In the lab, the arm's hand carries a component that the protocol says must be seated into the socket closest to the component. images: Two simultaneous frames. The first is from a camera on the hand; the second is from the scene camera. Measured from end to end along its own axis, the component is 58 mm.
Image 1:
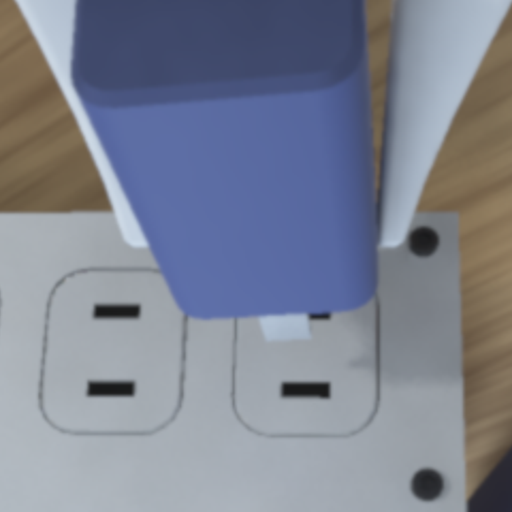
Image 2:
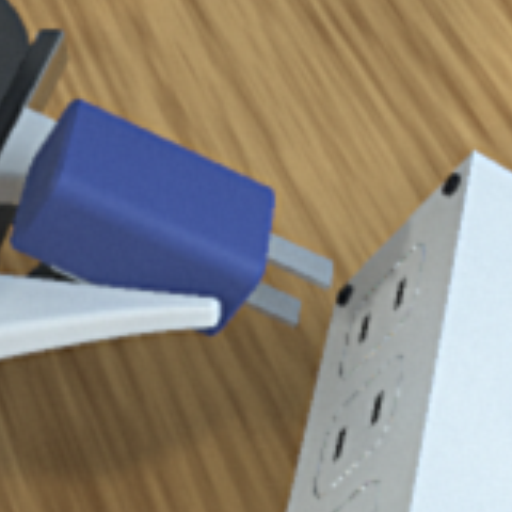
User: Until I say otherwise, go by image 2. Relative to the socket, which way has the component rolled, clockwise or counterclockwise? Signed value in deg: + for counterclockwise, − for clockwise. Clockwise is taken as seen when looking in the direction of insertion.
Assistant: 2
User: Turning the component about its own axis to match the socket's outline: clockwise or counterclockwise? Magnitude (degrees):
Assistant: 2° clockwise
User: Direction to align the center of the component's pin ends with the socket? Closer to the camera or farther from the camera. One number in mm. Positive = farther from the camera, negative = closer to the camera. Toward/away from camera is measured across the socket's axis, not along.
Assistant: 0
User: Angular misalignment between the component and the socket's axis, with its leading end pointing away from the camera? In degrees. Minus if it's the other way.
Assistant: 2
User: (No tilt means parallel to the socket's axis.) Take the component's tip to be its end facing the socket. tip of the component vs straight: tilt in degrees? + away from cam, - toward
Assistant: +2°
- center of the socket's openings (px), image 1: (306, 350)
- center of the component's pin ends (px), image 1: (288, 294)
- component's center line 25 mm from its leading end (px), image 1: (265, 195)
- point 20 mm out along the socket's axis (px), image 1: (304, 292)
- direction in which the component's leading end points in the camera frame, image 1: [0.14, 0.30, 0.94]
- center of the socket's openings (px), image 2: (382, 311)
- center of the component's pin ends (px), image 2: (314, 295)
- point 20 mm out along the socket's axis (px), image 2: (293, 261)
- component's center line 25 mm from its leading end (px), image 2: (198, 242)
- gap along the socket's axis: 13 mm
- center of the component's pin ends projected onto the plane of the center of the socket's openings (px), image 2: (371, 328)
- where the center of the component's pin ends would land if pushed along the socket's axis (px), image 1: (291, 331)
